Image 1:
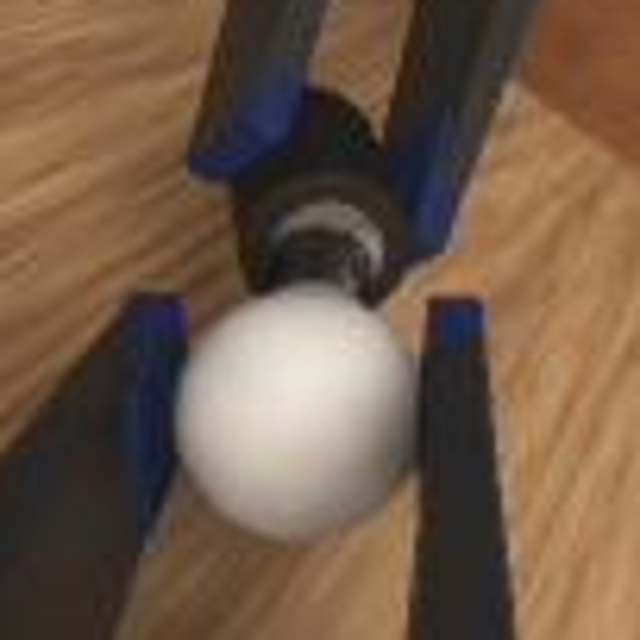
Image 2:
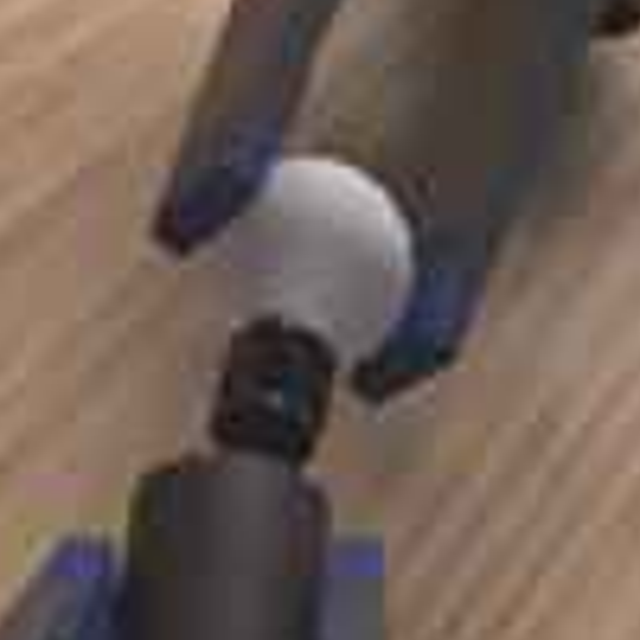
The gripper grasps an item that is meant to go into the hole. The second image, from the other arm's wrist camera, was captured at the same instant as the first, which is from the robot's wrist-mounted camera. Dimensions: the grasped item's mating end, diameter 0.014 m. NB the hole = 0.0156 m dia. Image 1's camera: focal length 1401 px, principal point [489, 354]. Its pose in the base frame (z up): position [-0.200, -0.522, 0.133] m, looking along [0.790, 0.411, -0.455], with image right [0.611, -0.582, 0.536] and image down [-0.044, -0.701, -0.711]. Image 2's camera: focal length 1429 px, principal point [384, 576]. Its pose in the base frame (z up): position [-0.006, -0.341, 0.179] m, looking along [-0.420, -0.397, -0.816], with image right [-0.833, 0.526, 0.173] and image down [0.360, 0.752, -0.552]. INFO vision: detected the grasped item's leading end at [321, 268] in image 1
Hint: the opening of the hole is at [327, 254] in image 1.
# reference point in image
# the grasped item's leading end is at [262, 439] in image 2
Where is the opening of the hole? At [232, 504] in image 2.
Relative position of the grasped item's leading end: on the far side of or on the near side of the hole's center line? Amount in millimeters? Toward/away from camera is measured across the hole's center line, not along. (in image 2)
1.4 mm to the near side
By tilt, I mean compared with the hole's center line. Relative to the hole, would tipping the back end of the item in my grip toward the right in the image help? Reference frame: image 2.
No
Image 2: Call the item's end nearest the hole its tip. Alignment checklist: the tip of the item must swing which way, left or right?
right
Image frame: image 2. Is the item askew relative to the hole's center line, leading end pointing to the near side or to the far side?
Near side
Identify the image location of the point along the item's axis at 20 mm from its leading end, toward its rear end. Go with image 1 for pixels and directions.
[309, 358]
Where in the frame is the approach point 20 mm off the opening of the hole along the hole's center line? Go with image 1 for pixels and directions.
[348, 331]
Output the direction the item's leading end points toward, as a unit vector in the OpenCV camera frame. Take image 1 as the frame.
[-0.03, -0.59, 0.81]
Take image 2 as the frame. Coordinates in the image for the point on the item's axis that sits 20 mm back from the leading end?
[291, 324]
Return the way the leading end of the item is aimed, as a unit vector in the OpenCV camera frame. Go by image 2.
[-0.13, 0.79, -0.60]
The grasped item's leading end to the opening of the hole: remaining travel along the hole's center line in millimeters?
8.5 mm
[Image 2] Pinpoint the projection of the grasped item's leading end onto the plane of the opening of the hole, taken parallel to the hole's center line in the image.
[258, 500]
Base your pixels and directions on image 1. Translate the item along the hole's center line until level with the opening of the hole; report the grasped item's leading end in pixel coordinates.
[313, 236]
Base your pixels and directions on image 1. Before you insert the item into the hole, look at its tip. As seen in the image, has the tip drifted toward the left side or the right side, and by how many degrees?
The right side, 11 degrees
